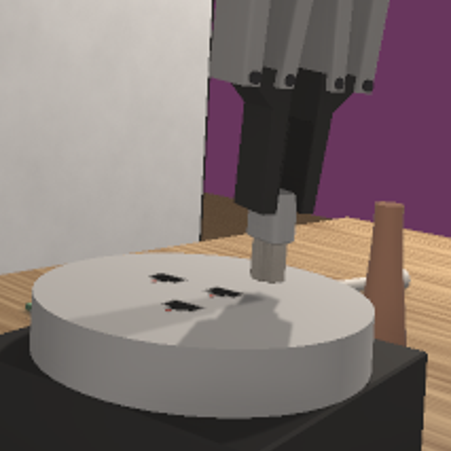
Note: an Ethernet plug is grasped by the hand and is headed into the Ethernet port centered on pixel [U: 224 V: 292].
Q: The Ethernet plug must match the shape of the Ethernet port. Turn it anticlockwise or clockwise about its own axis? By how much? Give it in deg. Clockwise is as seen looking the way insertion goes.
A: Can't tell exactly from this view: somewhere between 6° clockwise and 25° anticlockwise. I'd look again from closer, or from another side.
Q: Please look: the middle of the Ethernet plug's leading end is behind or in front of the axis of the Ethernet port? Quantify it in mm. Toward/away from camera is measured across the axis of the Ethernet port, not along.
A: Unclear from this view: somewhere between 3 mm in front and 10 mm behind. I'd look again from closer, or from another side.
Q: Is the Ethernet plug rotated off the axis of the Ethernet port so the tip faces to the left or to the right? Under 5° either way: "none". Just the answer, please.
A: none
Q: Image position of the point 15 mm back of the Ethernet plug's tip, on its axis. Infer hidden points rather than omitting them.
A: (270, 238)
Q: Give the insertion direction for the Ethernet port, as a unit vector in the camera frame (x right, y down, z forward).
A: [-0.05, 1.00, 0.04]
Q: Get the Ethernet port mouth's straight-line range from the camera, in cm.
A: 34.2 cm
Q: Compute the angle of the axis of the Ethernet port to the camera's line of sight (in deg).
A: 75
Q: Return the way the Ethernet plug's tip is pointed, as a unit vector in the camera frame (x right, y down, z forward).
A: [-0.07, 0.99, 0.08]
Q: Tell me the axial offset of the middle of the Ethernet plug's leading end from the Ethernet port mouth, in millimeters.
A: 5
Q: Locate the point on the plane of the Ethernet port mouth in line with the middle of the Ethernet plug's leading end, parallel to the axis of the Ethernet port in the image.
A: (266, 292)
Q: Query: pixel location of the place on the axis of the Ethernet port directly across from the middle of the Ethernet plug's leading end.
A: (225, 277)
